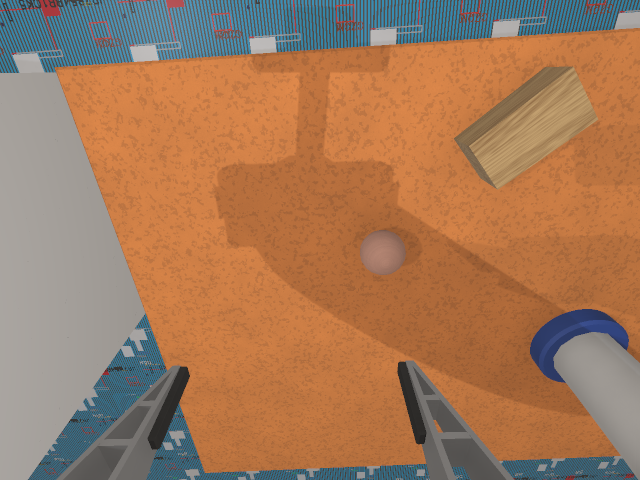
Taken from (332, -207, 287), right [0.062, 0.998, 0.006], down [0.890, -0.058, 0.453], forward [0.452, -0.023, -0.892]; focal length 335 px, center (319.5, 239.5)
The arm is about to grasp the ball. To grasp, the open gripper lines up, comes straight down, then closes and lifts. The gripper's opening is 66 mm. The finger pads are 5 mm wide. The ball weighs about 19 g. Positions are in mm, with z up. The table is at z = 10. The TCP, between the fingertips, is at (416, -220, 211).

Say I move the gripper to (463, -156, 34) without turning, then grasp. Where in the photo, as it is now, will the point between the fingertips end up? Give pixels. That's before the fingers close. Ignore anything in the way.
(387, 238)

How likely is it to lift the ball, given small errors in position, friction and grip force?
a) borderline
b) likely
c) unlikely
c
